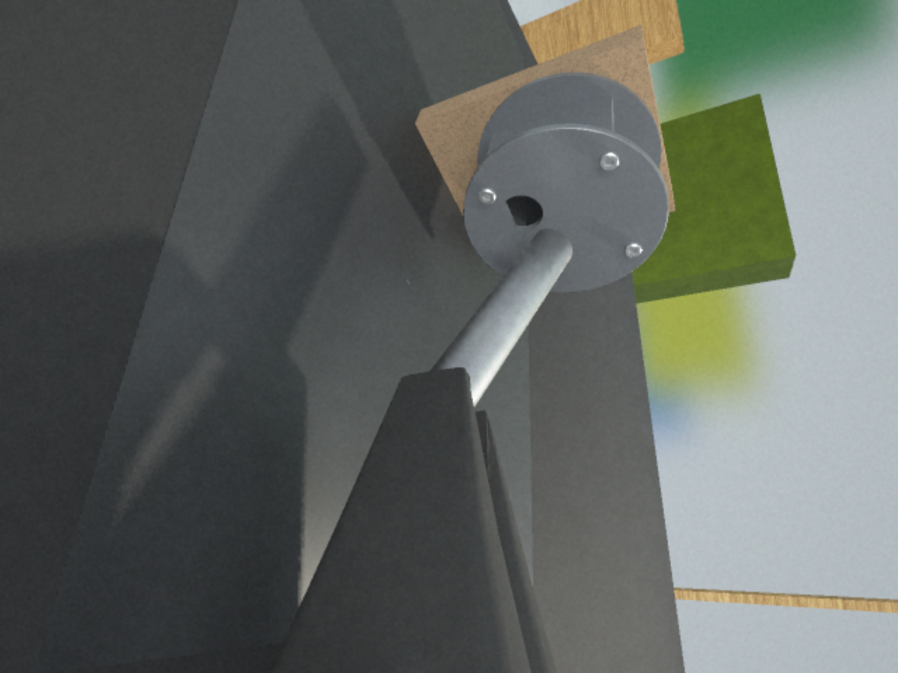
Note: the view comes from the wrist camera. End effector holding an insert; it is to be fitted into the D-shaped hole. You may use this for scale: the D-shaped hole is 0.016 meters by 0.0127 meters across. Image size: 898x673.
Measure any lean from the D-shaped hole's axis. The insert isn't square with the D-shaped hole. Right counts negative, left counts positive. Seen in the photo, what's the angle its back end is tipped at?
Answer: 18°

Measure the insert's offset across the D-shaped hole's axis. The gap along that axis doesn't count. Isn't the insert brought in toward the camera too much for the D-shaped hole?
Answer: No

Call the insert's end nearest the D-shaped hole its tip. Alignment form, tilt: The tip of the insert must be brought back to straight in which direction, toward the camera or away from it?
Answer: The tip must be brought back 8° toward the camera.

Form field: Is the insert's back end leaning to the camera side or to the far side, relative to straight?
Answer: The back end leans 8° to the camera side.

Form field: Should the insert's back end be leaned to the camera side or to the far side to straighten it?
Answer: The back end should be leaned 8° to the far side.

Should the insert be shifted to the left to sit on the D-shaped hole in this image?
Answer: Yes

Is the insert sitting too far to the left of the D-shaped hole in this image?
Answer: No

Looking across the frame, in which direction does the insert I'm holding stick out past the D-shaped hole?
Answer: To the right.

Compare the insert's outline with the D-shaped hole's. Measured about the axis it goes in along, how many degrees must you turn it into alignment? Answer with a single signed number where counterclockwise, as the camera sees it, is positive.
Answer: +10 degrees
